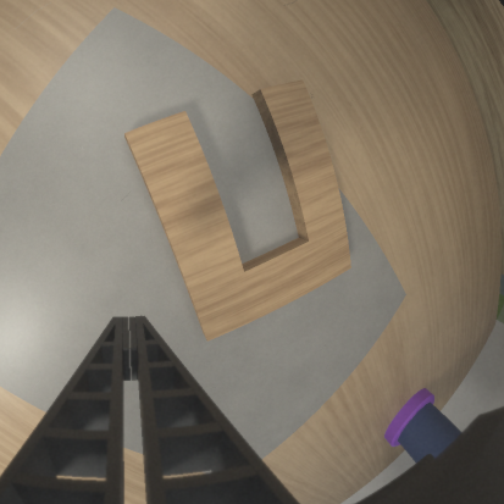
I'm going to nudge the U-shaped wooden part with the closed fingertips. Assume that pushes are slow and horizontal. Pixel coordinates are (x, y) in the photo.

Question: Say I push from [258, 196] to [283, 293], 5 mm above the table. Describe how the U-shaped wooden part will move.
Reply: It slides along with almost no turn.
